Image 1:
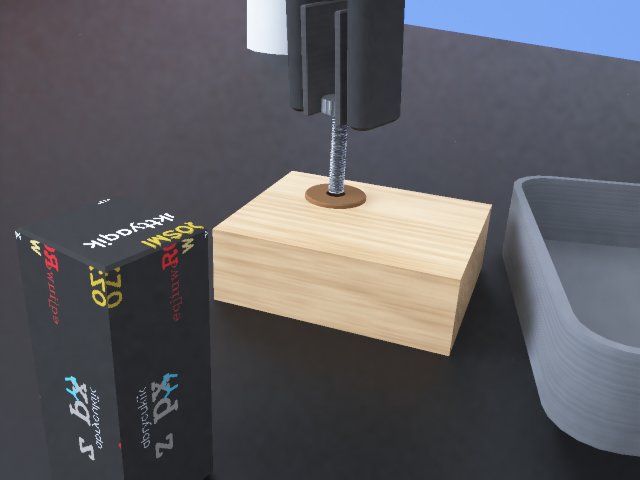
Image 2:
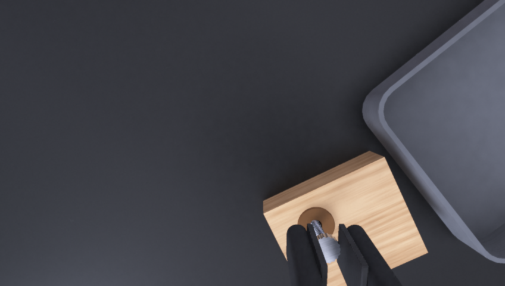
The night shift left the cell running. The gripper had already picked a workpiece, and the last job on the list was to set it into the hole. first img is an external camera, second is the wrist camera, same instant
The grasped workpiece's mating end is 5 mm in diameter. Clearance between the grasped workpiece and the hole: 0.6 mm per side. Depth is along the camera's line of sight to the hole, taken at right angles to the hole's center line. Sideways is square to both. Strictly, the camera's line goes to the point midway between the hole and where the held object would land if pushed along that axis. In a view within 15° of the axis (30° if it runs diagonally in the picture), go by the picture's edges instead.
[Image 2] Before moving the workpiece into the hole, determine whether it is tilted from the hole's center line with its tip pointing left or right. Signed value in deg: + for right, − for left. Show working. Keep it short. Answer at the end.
Tip at [314, 224]
20 mm back along its center line: [322, 240]
If it were straight, that would be at [322, 240]
The difference has a component of 0.0 px right
At about 2.17 px/mm, that's 0.0 / 2.17 = 0.0 mm
Its rear end leans asin(0.0 / 20) = 0° that way
=> 0

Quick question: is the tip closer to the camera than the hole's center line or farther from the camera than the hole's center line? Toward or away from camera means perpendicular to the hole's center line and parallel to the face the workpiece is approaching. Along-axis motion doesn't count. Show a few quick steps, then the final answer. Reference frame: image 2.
Image 2: tip at [314, 224], hole at [316, 225]
Image 1: tip at [336, 191], hole at [335, 193]
Let g be the gap along the axis, d the offset away from image 2's camera, and s the offset to the right in image 2
s ≈ -0.4 mm
In image 2 it looks -1.1 mm out along the axis: 0.4 g + 0.92 d = -1.1
In image 1 it looks 0.6 mm out along the axis: 0.94 g - 0.33 d - 0.12 s = 0.6
Solving: g = 0.1 mm, d = -1.3 mm
=> Closer
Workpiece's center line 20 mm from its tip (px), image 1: [339, 130]
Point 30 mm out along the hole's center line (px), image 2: [328, 252]
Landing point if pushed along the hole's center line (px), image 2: [314, 224]
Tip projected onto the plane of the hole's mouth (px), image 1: [335, 192]
